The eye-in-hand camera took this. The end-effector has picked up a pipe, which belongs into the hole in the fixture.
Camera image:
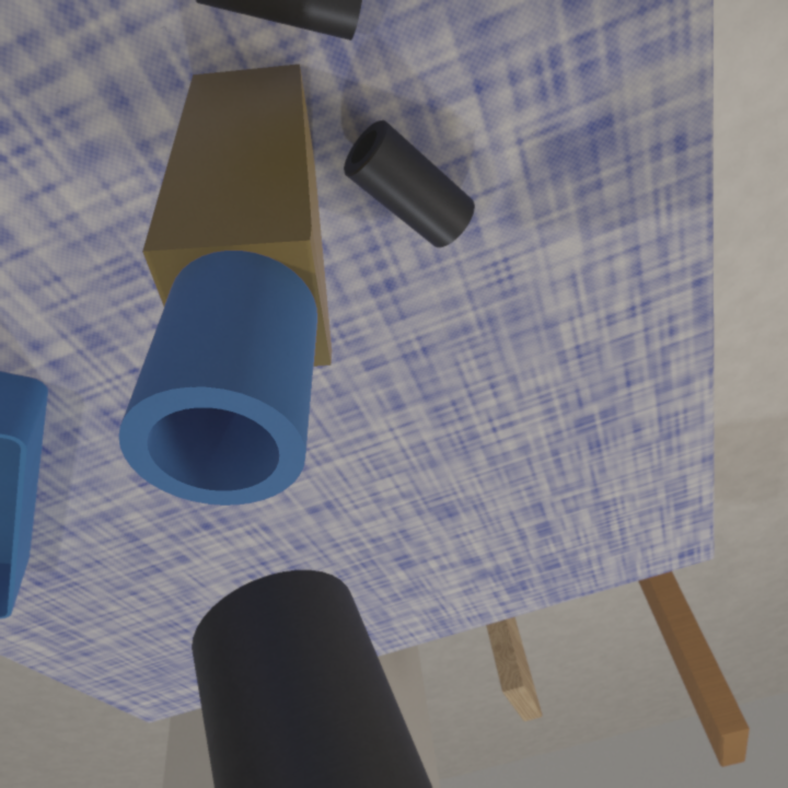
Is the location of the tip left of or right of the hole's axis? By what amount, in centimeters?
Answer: 1.54 cm right
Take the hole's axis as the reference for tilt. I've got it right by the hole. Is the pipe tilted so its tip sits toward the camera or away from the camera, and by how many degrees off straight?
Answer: Tip away from the camera, 14°
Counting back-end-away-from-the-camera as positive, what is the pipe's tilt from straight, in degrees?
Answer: -14 degrees
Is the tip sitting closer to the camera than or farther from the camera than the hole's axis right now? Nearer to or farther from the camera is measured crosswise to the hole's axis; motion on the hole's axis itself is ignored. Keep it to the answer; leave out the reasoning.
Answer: closer
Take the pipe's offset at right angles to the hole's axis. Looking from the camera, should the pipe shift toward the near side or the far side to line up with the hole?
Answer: Far side
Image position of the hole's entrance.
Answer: (214, 452)
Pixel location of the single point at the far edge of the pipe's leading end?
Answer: (270, 677)
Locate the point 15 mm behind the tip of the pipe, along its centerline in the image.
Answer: (301, 715)
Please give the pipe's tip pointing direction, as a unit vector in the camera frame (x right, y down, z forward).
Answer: [-0.38, -0.54, 0.75]
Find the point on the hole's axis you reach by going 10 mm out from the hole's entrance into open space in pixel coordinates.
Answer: (205, 492)
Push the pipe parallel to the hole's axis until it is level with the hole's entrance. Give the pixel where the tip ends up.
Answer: (294, 443)
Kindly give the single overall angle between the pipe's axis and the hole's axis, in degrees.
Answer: 22
